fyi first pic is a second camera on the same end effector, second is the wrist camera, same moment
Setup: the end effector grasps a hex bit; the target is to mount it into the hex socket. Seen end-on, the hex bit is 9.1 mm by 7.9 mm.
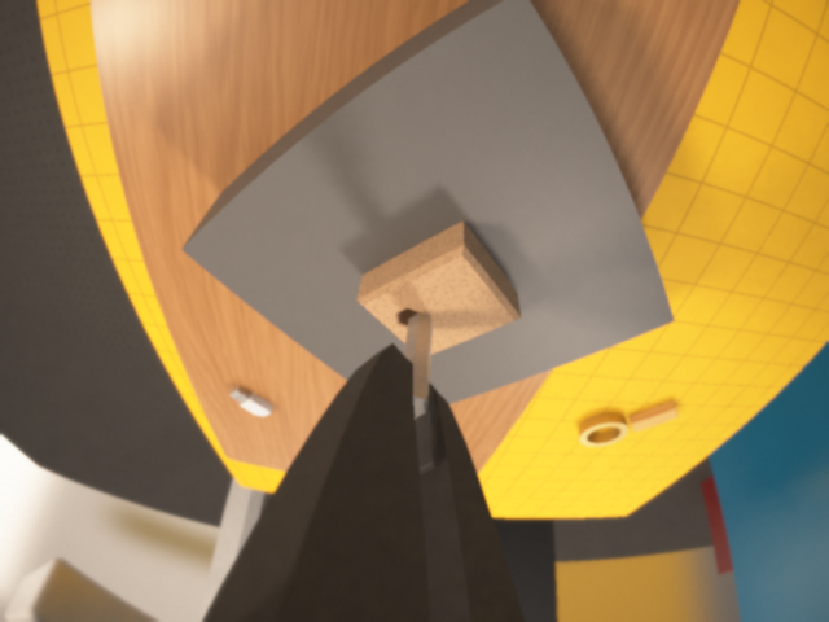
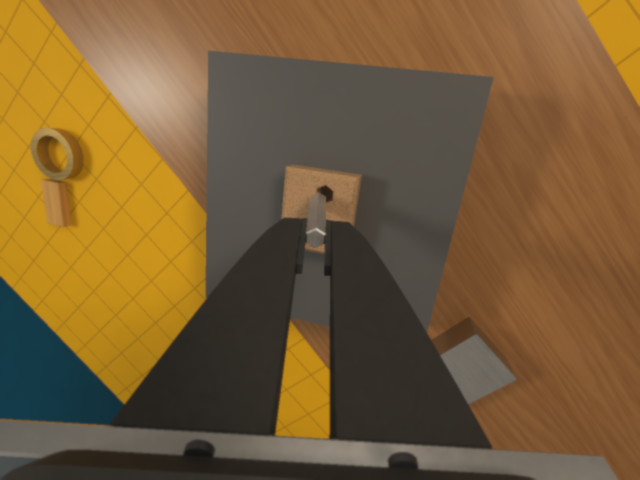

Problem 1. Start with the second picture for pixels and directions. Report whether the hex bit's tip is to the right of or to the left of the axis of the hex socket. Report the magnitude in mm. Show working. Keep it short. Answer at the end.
Leading end at (317, 200), hex socket at (324, 194)
Gap along the axis ≈ 1.2 mm
Pushed straight in, it lands at (318, 199)
Its miss has a component of 6.1 px to the left
Scale that way ≈ 1.89 px/mm
Offset = 6.1 / 1.89 = 3.2 mm
Final answer: left, 3.2 mm

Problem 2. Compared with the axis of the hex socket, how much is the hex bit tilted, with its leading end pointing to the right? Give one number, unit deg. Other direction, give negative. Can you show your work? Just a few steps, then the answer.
Leading end at (317, 200)
30 mm back along its center line: (316, 224)
If it were straight, that would be at (302, 212)
The difference has a component of 13.3 px to the right
At about 2.23 px/mm, that's 13.3 / 2.23 = 6.0 mm
Its back end leans asin(6.0 / 30) = 12° that way, so its leading end points to the left
Final answer: -12

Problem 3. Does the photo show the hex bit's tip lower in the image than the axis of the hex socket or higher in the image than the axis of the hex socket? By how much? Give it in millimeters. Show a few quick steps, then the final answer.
Leading end at (317, 200), hex socket at (324, 194)
Gap along the axis ≈ 1.2 mm
Pushed straight in, it lands at (318, 199)
Its miss has a component of 5.1 px toward the bottom of the picture
Scale that way ≈ 1.92 px/mm
Offset = 5.1 / 1.92 = 2.7 mm
Final answer: lower, 2.7 mm

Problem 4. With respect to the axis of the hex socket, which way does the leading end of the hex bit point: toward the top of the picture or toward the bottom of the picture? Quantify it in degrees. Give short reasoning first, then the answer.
Leading end at (317, 200)
30 mm back along its center line: (316, 224)
If it were straight, that would be at (302, 212)
The difference has a component of 12.2 px toward the bottom of the picture
At about 2.24 px/mm, that's 12.2 / 2.24 = 5.4 mm
Its back end leans asin(5.4 / 30) = 10° that way, so its leading end points toward the top of the picture
Final answer: up, 10°

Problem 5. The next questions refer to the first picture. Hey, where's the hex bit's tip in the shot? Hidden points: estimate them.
(421, 323)

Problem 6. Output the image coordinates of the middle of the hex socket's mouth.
(409, 319)

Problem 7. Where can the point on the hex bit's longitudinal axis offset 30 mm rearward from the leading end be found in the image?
(415, 377)

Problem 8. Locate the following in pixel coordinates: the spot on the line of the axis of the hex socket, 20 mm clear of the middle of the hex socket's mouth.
(404, 364)

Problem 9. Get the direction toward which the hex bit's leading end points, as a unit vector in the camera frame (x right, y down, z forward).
[0.07, -0.51, 0.86]

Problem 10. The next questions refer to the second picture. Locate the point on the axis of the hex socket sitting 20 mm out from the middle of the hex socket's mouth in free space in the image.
(315, 201)

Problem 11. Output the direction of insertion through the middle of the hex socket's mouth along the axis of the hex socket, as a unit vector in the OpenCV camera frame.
[0.22, -0.29, 0.93]

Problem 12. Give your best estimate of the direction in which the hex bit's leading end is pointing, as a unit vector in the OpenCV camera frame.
[0.02, -0.46, 0.89]

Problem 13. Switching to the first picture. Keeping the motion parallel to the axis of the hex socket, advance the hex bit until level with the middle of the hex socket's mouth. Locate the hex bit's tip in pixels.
(421, 320)

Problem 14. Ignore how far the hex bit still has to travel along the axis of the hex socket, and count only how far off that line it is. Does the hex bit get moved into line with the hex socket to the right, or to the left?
left

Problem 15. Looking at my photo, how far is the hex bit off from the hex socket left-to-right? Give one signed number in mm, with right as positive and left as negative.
+4.2 mm
